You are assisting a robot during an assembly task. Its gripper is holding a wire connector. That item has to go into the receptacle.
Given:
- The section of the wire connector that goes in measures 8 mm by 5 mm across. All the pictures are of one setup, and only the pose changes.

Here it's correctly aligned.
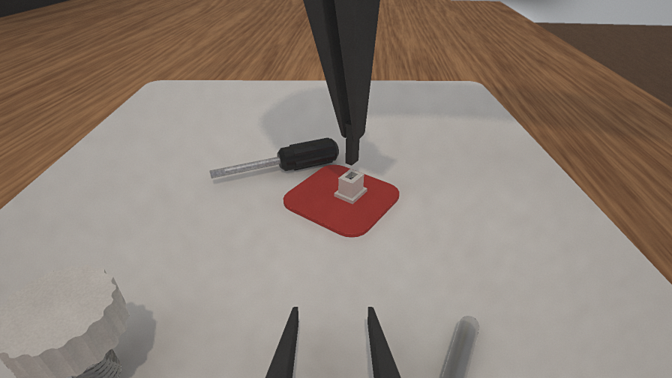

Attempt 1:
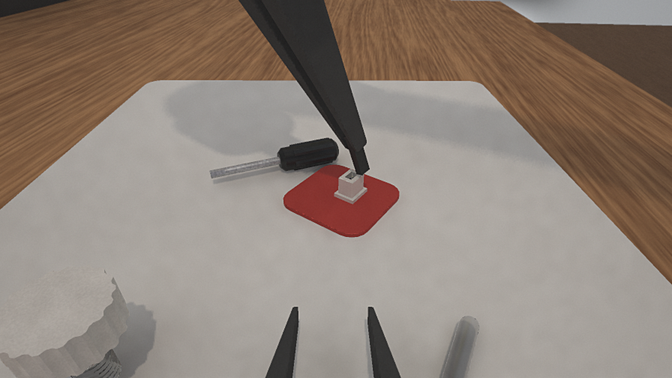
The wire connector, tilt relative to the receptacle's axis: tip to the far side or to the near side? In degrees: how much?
3° to the near side
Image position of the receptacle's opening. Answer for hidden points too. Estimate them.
(351, 175)
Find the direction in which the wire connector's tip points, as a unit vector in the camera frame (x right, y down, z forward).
[0.29, 0.82, 0.49]
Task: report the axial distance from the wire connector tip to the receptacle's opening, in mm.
3.1

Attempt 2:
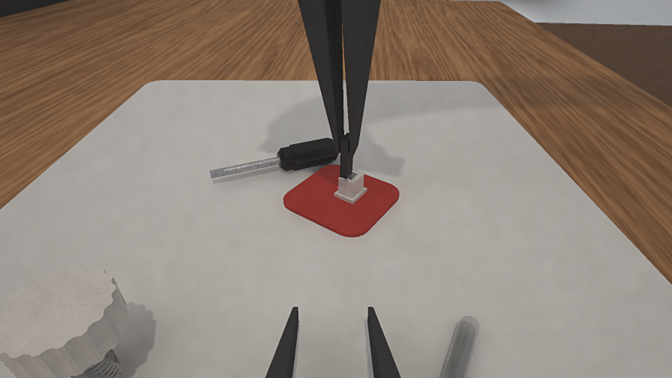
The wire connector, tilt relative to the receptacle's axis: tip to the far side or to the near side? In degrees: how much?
4° to the far side
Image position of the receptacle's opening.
(351, 175)
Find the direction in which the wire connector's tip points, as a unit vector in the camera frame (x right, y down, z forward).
[-0.02, 0.78, 0.63]
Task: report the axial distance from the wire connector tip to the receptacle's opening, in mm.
4.0

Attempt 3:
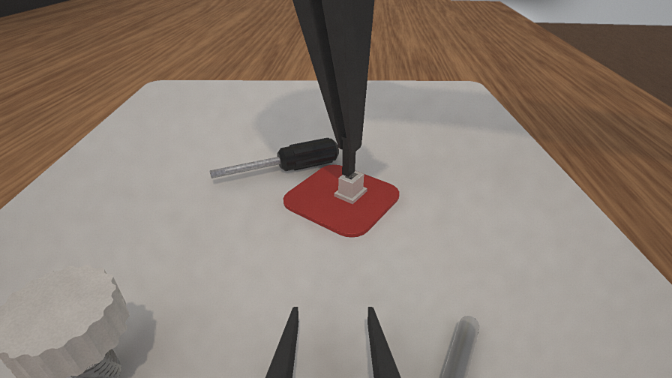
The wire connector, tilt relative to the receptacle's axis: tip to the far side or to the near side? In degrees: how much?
0°
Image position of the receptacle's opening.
(351, 175)
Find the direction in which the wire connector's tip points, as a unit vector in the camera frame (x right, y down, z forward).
[0.00, 0.82, 0.58]
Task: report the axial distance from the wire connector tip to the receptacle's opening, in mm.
0.6

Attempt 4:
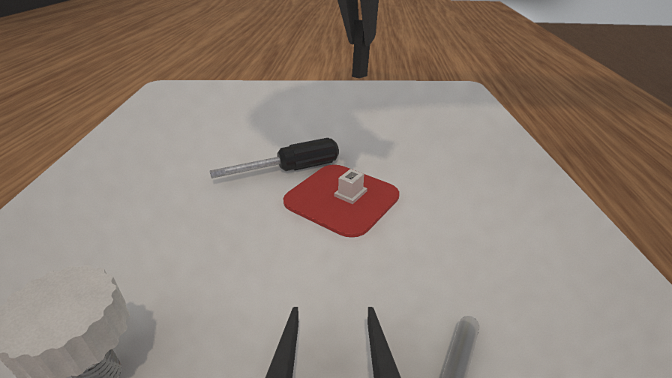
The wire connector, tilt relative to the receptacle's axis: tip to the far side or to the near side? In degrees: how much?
7° to the near side
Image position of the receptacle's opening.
(351, 175)
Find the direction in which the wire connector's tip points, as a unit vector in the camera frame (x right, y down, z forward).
[-0.05, 0.88, 0.47]
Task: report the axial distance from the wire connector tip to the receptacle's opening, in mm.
67.9

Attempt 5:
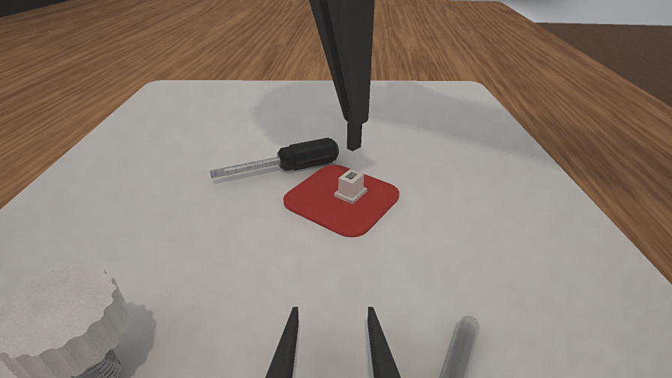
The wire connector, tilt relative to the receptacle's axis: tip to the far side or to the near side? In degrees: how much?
0°
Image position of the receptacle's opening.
(351, 175)
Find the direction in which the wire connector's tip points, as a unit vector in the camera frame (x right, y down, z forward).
[0.00, 0.82, 0.58]
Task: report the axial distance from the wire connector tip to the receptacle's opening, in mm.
19.9

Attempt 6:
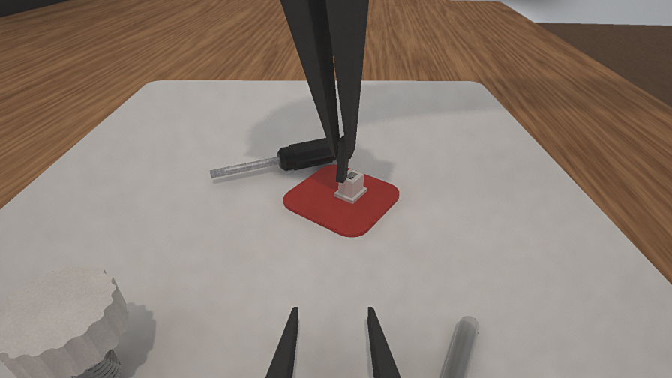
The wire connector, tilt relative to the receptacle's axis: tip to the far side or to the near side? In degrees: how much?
1° to the near side
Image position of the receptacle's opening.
(351, 175)
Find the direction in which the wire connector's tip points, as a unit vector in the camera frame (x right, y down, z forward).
[-0.05, 0.83, 0.56]
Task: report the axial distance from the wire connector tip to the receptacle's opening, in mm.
4.1

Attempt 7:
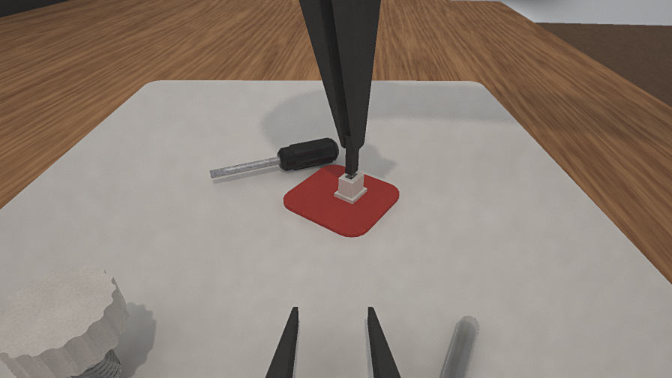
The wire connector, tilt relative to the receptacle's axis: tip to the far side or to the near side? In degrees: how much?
0°
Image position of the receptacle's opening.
(351, 175)
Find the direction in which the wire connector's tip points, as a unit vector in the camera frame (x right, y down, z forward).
[0.00, 0.82, 0.58]
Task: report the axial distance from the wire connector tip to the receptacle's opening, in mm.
2.8
